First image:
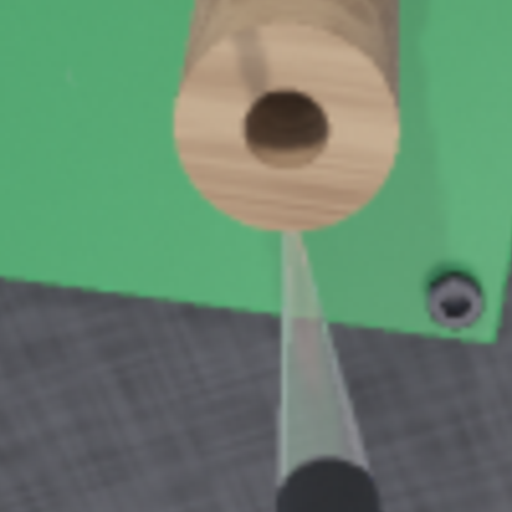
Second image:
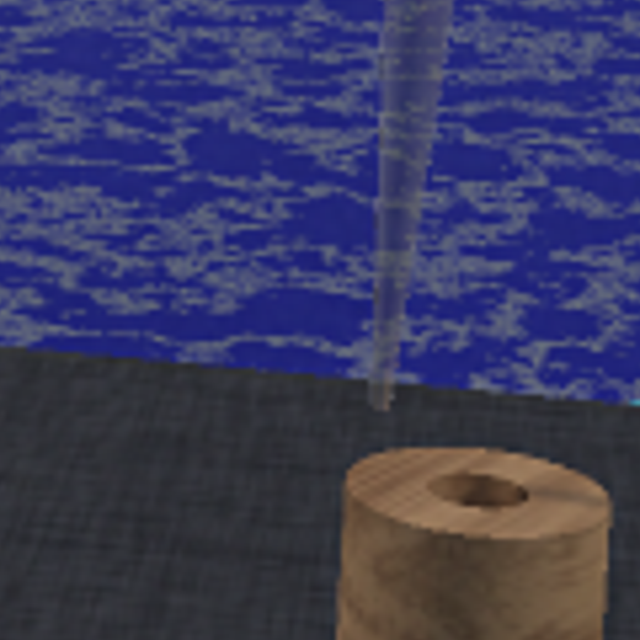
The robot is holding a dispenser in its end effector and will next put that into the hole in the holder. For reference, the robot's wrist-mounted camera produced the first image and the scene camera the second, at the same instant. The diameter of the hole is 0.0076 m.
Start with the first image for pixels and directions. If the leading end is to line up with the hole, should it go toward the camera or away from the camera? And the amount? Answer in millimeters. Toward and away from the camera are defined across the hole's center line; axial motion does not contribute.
Toward, 8 mm
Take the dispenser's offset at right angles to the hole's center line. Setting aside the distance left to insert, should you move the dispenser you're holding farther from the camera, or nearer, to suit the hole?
Nearer
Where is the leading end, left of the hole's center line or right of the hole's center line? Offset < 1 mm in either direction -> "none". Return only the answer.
Right
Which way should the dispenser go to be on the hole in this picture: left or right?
left
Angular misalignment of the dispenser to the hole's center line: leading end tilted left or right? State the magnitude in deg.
Left, 5°
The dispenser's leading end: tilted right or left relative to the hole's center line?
Left
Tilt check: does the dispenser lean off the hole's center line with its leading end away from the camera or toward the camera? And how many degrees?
Away, 5°
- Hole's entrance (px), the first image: x=286, y=130
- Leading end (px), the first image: x=292, y=236
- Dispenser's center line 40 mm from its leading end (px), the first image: x=319, y=439
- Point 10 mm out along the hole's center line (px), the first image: x=281, y=179
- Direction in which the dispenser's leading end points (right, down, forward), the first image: [-0.09, -0.50, 0.86]
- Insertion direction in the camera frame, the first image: [0.00, -0.56, 0.83]
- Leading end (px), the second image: x=379, y=407
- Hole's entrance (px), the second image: x=477, y=490
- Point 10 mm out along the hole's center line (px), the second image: x=485, y=360
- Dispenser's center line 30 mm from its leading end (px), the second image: x=415, y=29
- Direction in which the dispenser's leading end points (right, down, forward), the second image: [-0.06, 0.97, 0.22]
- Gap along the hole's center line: 5 mm
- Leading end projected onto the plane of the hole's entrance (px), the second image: x=376, y=471
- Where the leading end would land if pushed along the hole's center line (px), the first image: x=294, y=211
